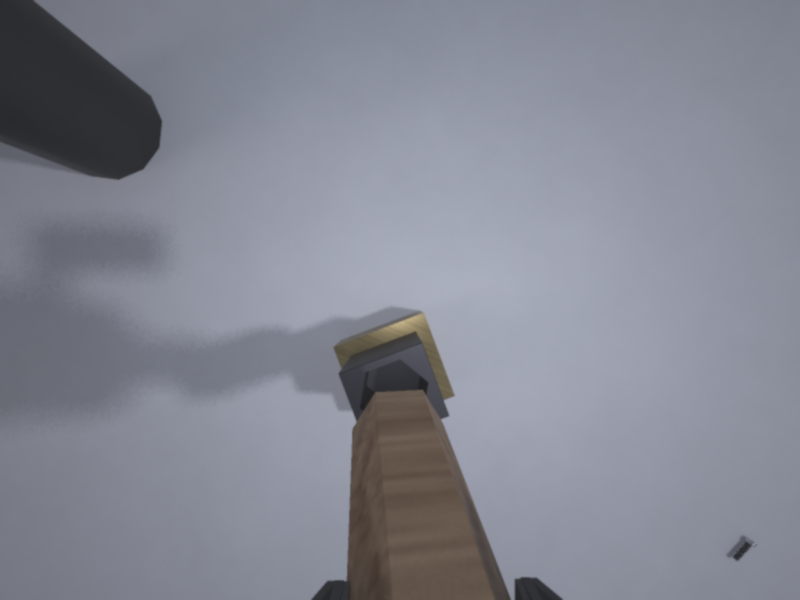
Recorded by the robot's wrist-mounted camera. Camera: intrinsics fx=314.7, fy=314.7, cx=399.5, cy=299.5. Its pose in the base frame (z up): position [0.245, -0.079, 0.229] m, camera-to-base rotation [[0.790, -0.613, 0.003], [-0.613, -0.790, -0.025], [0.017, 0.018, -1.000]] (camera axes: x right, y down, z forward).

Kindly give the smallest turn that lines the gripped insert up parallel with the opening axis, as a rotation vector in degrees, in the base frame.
[-15, 4, 0]
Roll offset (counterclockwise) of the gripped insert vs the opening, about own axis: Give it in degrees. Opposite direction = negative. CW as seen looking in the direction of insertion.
-21
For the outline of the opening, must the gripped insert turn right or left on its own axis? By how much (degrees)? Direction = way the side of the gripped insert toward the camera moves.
Left, 21°
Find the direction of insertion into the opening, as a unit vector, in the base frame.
[0.00, 0.00, -1.00]
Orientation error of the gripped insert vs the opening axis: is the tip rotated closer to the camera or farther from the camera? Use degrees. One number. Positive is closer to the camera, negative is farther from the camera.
15
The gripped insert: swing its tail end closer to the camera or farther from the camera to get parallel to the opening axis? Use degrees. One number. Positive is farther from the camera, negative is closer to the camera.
-15
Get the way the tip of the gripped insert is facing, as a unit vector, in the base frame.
[0.08, 0.27, -0.96]
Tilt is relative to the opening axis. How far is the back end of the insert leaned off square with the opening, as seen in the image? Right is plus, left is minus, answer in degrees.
6°
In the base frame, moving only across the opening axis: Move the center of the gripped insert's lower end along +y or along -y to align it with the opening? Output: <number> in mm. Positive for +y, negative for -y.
1
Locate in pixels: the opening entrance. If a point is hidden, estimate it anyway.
[394, 395]
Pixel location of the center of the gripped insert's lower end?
[398, 426]
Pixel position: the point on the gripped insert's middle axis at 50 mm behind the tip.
[425, 579]
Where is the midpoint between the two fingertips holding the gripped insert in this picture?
[432, 597]
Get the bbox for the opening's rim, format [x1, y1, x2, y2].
[360, 360, 427, 429]
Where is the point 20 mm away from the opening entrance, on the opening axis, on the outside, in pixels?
[394, 410]
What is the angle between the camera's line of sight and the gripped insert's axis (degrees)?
38°
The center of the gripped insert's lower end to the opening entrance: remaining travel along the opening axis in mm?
37 mm
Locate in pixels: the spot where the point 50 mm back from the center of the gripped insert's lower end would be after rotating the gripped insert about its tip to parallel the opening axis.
[401, 527]
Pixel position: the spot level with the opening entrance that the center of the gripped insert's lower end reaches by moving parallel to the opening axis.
[397, 394]
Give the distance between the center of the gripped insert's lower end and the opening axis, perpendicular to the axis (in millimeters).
2 mm
